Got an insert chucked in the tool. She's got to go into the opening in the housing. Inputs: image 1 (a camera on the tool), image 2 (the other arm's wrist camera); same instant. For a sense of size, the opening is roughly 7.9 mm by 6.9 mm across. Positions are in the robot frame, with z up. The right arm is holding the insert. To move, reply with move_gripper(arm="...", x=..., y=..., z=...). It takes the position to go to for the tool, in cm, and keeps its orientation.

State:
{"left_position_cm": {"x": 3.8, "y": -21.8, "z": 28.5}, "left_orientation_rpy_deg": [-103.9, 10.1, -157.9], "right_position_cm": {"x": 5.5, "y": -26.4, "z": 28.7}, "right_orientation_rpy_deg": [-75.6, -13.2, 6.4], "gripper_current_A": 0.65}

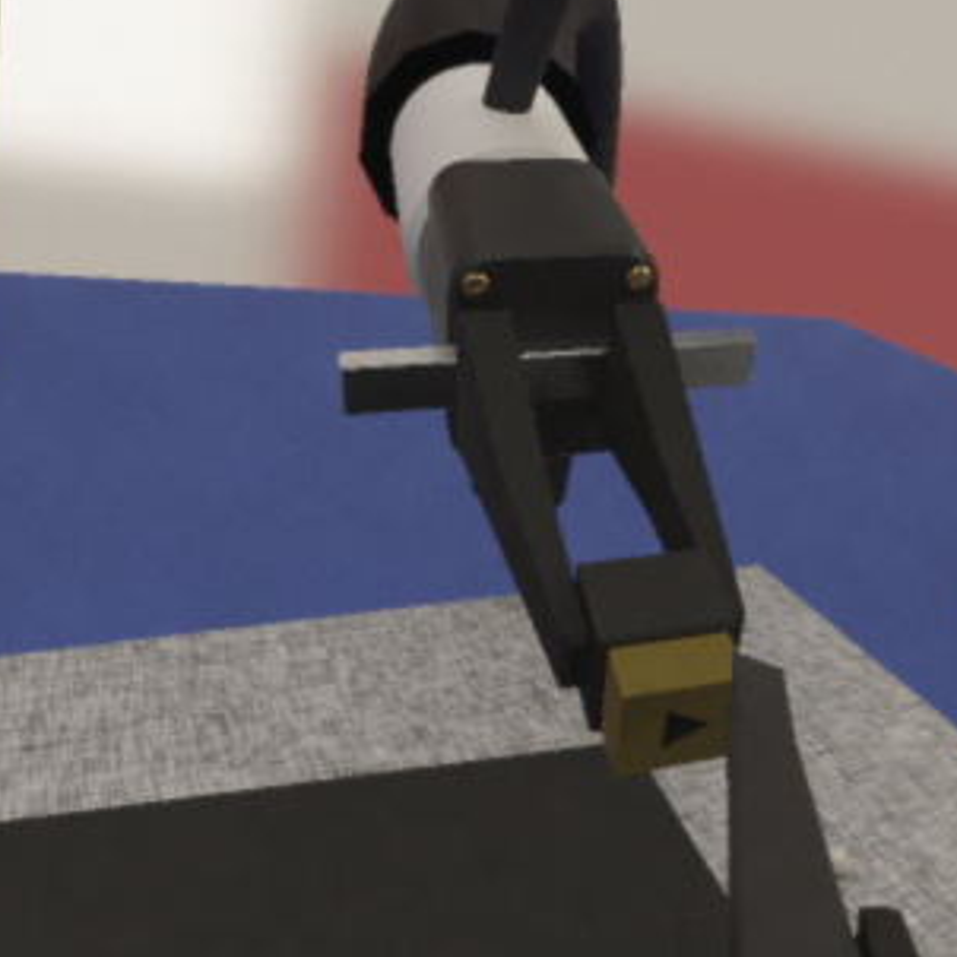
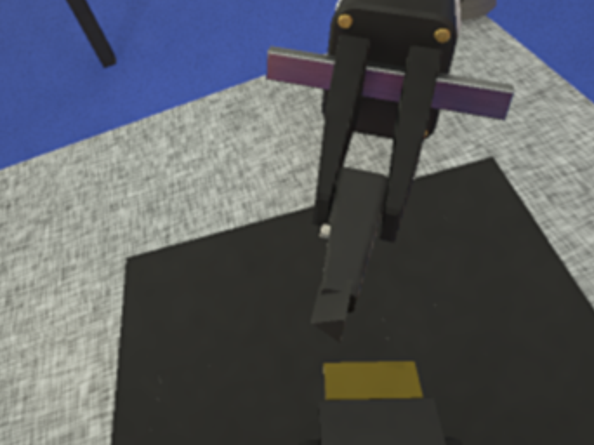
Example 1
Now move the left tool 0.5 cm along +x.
move_gripper(arm="left", x=4.3, y=-21.8, z=28.5)
